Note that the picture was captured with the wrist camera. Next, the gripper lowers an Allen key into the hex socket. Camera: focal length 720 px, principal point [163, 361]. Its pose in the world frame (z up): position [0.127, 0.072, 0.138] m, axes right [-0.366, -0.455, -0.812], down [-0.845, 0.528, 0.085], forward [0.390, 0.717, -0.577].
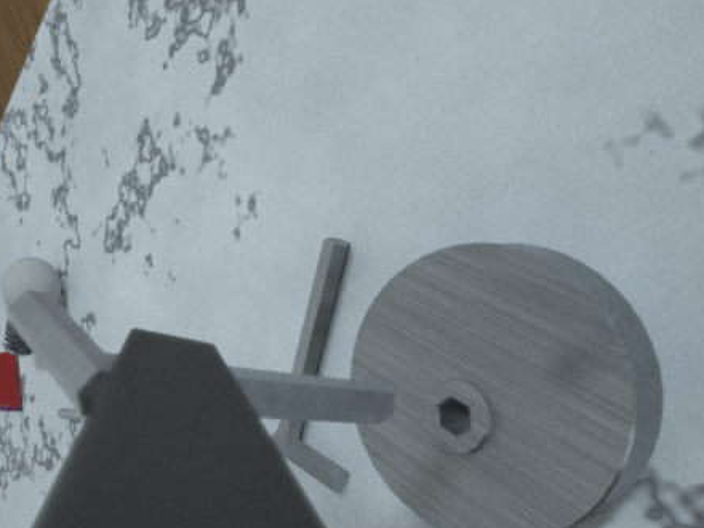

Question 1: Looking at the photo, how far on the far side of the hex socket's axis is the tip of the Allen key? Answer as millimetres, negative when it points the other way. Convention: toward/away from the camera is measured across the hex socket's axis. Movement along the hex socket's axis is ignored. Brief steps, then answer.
Leading end at [380, 403], hex socket at [452, 417]
Gap along the axis ≈ 28.9 mm
Pushed straight in, it lands at [479, 385]
Its miss has a component of 34.1 px to the near side
Scale that way ≈ 4.75 px/mm
Offset = 34.1 / 4.75 = 7.2 mm
Final answer: -7.2
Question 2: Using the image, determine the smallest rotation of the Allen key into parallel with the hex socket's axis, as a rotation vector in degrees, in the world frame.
[-6, -8, 0]
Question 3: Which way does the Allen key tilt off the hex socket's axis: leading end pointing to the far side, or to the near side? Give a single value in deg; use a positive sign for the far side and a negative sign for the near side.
+3
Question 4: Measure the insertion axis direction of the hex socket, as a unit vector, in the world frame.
[0.00, 0.00, -1.00]
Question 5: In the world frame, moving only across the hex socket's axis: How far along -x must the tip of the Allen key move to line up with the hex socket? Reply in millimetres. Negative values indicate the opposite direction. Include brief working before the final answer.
Move toward the bottom of the picture ≈ 5.0 mm, along [-0.95, 0.32, 0.00]
Move to the far side ≈ 7.2 mm, along [0.32, 0.95, 0.00]
x: 5.0 × -0.95 + 7.2 × 0.32 = -2.4 mm
Final answer: +2.4
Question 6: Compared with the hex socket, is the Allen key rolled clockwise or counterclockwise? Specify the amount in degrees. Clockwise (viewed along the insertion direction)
1 degree clockwise
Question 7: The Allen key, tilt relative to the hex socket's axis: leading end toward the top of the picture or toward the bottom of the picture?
Down
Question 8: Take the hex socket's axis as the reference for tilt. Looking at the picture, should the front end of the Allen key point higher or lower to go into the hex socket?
higher
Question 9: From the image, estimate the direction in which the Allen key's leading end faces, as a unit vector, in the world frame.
[-0.13, 0.11, -0.99]
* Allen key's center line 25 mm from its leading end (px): [272, 394]
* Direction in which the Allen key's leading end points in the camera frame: [0.80, 0.09, 0.59]
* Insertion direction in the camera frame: [0.81, -0.08, 0.58]
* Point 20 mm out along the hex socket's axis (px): [387, 432]
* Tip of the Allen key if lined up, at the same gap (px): [354, 439]
